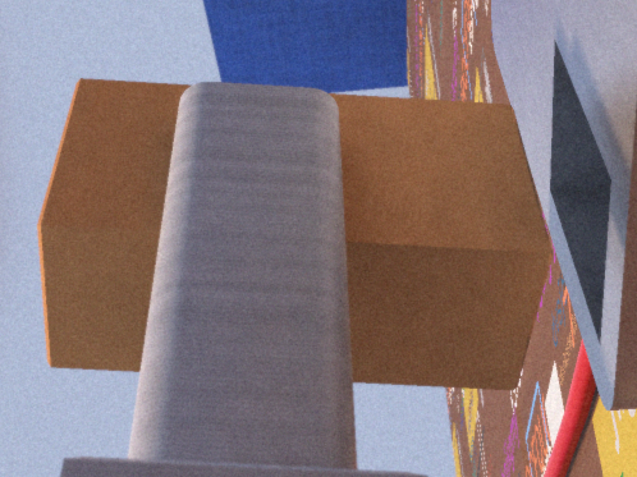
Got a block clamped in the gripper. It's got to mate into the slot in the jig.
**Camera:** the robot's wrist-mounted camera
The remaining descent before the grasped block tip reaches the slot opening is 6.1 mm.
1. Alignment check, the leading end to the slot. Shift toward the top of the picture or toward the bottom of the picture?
up
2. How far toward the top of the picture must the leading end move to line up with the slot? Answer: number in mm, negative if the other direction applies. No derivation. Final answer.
5
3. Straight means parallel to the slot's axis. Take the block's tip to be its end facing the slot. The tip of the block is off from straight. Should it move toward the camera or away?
toward
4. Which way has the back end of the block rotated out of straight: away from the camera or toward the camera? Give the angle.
Toward the camera, 6°
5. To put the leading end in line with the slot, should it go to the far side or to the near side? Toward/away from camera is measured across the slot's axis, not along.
near side
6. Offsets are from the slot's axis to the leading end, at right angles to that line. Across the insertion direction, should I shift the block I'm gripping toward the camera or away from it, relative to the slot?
I should shift it toward the camera.
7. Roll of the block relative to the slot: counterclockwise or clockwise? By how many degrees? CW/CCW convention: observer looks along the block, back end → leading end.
clockwise, 2°
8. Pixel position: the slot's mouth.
[576, 185]
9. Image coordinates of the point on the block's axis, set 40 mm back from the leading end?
[142, 221]
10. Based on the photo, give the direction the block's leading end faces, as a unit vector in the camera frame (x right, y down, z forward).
[1.00, 0.06, 0.05]
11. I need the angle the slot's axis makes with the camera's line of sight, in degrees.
79°
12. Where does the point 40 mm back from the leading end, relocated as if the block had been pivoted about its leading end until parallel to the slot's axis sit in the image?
[147, 271]
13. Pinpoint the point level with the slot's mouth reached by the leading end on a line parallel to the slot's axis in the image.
[573, 237]
